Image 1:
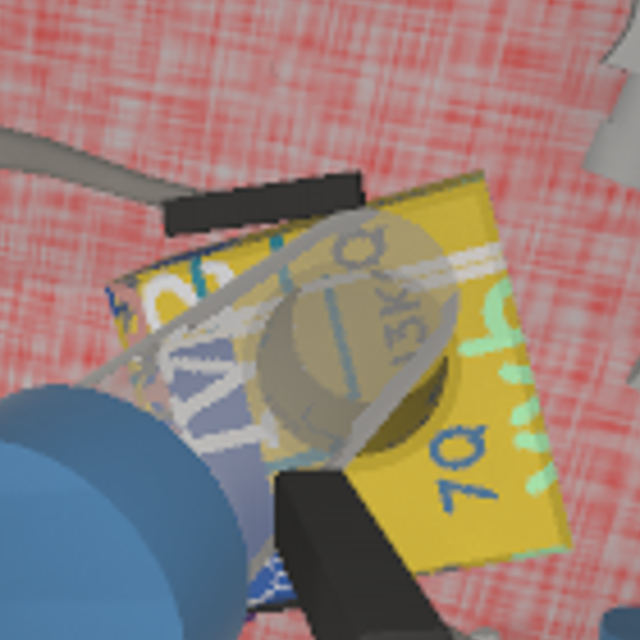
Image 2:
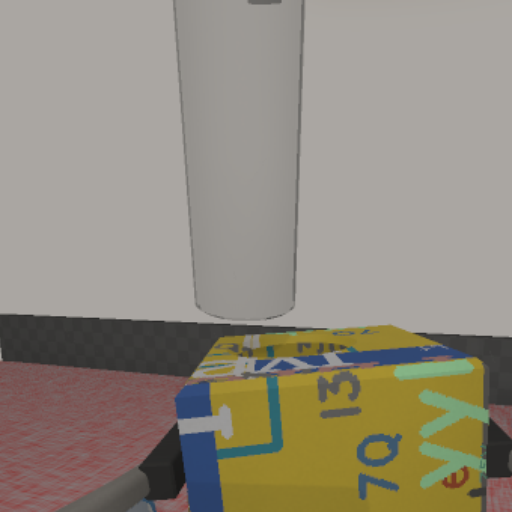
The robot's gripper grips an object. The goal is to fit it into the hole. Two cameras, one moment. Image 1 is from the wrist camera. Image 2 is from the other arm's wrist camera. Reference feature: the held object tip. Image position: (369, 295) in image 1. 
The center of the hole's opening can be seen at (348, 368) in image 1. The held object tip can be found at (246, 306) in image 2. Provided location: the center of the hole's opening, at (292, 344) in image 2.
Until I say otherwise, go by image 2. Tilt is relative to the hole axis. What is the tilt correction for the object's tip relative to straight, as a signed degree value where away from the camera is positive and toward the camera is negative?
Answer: -14.2°

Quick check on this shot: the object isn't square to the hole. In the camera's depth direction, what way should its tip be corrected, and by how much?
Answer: Toward the camera, 14.2°

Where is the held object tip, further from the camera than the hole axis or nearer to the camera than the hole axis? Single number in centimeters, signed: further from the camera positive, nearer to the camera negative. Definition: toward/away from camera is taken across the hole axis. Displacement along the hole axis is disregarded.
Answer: 0.7

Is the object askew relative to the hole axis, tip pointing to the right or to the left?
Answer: Left

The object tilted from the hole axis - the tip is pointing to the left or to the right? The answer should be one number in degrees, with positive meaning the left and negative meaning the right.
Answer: 4.9

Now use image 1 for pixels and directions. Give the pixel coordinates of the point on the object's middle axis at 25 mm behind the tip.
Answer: (310, 349)

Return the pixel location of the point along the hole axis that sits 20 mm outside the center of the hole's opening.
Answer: (334, 394)

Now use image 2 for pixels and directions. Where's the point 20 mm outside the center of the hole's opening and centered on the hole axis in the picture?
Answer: (286, 264)

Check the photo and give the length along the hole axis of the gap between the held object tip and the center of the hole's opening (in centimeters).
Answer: 1.0 cm

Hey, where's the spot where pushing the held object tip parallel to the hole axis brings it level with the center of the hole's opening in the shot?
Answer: (250, 343)

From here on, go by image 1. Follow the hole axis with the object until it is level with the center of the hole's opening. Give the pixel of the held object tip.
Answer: (375, 287)

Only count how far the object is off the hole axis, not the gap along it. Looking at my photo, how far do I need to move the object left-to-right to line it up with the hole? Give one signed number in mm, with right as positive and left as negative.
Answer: -3 mm

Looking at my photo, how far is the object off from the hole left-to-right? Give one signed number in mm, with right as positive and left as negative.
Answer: +3 mm

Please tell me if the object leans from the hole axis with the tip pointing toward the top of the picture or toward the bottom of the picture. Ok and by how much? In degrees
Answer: Up, 8.7°

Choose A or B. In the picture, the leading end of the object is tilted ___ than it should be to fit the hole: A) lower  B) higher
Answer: B
